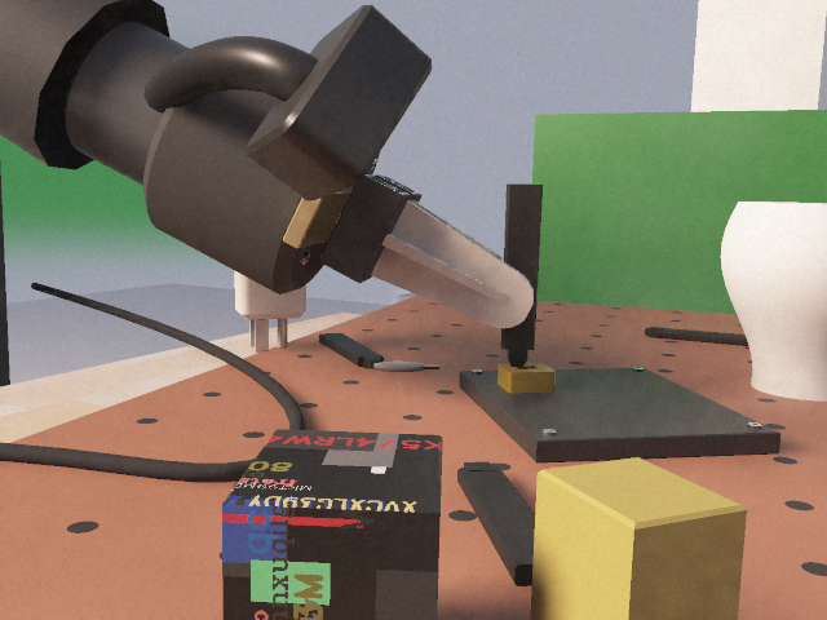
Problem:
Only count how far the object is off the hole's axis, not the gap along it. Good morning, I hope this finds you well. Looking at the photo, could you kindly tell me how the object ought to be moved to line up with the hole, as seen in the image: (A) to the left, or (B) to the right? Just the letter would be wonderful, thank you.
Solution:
B

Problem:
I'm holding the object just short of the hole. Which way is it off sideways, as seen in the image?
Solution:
Left.

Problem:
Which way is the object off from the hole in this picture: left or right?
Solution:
left
